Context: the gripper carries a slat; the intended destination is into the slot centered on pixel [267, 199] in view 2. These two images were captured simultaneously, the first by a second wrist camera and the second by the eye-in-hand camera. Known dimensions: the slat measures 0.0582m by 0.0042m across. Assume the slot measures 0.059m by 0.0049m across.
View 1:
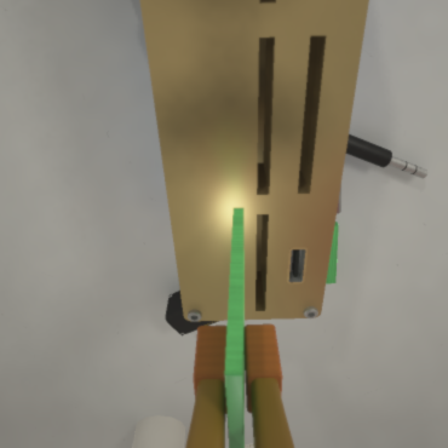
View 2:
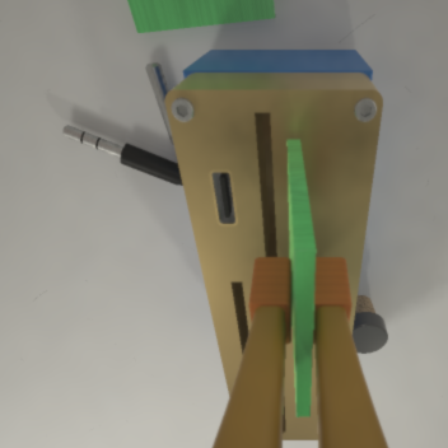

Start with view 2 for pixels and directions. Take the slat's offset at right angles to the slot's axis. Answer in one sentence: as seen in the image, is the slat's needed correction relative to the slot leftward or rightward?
Its needed correction is leftward.
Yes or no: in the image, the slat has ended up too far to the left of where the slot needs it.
No
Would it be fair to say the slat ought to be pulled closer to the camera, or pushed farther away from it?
pulled
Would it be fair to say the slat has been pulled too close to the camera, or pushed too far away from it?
pushed
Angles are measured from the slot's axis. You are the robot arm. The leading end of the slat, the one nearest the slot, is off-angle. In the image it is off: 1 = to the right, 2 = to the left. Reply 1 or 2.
2
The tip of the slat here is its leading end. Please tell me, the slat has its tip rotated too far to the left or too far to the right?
Too far to the left.
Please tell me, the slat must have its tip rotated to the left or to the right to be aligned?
To the right.
